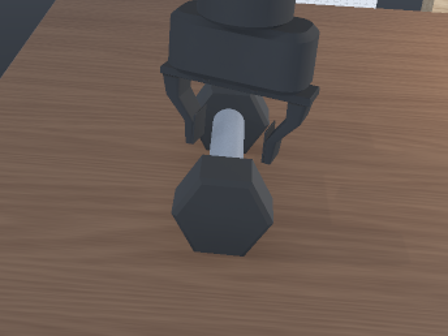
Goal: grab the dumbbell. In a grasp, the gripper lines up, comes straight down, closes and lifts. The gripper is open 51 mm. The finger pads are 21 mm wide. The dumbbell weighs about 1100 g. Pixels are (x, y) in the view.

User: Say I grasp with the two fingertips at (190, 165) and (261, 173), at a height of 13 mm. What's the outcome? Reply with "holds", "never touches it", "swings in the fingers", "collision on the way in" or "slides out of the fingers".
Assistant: holds
